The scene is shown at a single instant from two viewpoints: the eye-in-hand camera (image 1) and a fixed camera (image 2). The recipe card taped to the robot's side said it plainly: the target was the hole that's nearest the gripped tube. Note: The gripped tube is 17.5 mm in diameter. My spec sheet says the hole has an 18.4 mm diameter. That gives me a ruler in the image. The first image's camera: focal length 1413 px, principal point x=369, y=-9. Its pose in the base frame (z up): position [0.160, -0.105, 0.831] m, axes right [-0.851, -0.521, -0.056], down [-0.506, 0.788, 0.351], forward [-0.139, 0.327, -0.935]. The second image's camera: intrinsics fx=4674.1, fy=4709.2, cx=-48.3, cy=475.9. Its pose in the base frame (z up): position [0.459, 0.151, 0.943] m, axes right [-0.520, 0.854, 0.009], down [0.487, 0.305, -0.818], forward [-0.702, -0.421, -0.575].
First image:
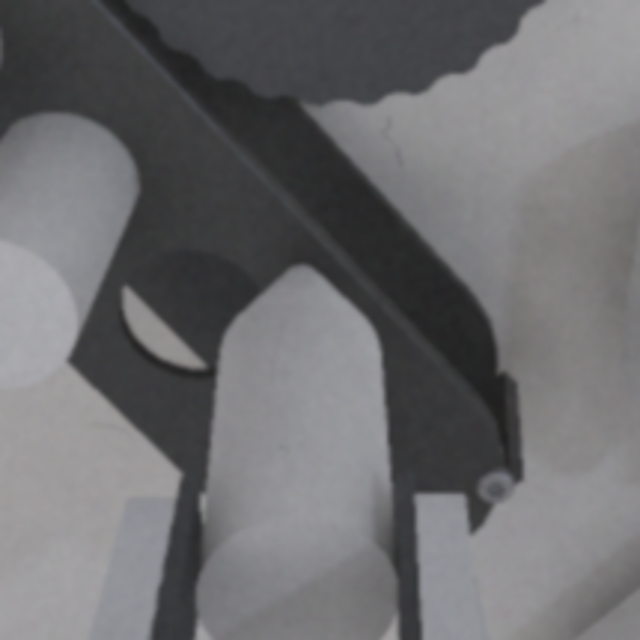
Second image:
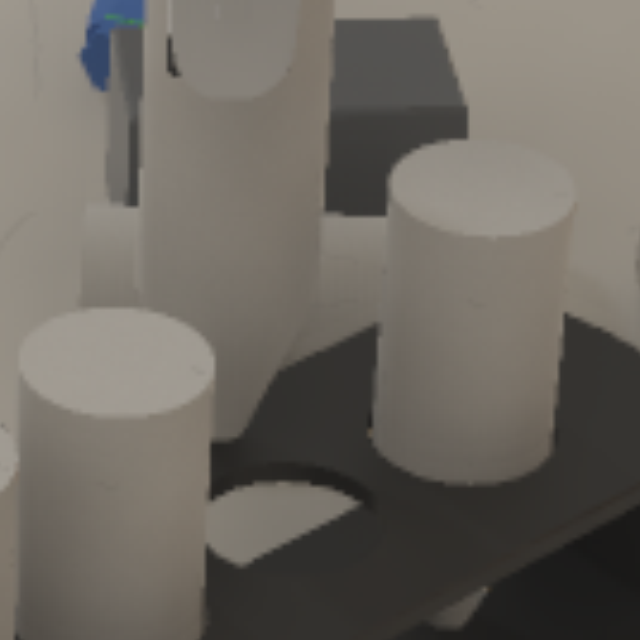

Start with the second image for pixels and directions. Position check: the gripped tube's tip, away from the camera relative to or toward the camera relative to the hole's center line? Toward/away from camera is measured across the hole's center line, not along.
away
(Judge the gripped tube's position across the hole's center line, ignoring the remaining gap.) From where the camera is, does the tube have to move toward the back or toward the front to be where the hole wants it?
front
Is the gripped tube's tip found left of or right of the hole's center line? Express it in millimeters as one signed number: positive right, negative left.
-7.0
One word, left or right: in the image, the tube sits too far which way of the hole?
left
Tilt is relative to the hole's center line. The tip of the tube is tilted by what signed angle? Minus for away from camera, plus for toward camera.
+5°
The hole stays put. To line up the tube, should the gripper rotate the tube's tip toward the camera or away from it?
Rotate the tip 5° away from the camera.
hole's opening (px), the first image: x=193, y=315
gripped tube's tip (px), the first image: x=301, y=281
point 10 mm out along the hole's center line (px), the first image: x=178, y=364
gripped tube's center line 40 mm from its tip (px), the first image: x=298, y=517
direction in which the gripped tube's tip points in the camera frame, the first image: [-0.04, -0.35, 0.93]
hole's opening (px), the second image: x=289, y=518
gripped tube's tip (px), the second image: x=221, y=429
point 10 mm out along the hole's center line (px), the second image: x=295, y=430
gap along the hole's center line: 1.0 mm
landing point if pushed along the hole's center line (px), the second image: x=220, y=437
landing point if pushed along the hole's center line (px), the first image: x=302, y=276
